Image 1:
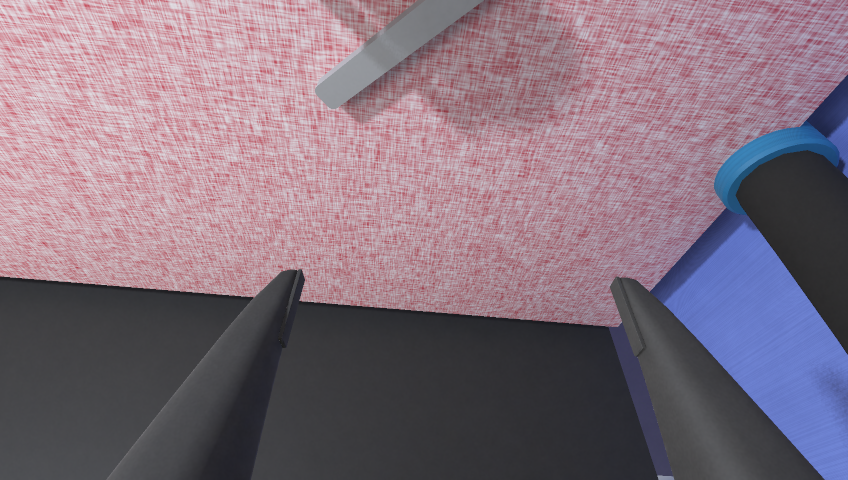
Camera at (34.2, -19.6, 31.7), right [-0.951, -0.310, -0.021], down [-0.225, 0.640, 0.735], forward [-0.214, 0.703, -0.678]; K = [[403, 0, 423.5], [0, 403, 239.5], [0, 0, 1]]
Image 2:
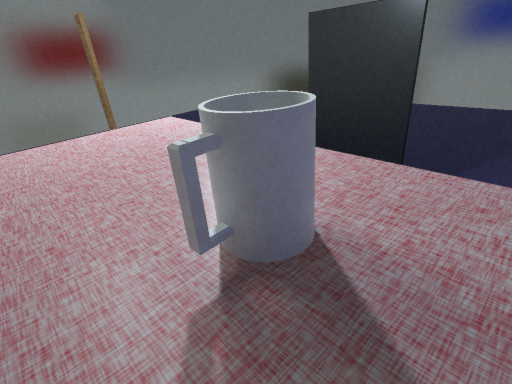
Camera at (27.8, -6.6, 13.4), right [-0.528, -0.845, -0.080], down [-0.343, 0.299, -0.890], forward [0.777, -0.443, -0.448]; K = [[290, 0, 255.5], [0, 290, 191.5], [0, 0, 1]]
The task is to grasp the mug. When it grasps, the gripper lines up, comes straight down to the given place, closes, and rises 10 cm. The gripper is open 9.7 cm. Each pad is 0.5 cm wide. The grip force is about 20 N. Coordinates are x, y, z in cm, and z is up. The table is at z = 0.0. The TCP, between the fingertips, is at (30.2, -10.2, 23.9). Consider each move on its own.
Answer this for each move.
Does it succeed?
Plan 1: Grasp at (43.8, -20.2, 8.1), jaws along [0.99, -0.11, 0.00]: No.
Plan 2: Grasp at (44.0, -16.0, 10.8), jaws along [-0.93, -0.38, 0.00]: No.
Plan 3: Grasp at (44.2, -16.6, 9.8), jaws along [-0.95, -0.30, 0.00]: Yes.
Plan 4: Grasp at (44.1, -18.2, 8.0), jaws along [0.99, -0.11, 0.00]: Yes.
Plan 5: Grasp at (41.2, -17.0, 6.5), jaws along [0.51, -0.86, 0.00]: No.
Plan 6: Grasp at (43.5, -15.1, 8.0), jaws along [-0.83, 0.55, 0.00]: No.
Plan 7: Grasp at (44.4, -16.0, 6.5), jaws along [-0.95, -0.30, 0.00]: Yes.
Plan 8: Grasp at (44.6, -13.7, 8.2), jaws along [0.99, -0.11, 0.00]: Yes.
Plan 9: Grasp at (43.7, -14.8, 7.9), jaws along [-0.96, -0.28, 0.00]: Yes.
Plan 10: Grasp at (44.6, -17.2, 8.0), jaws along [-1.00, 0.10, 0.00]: Yes.
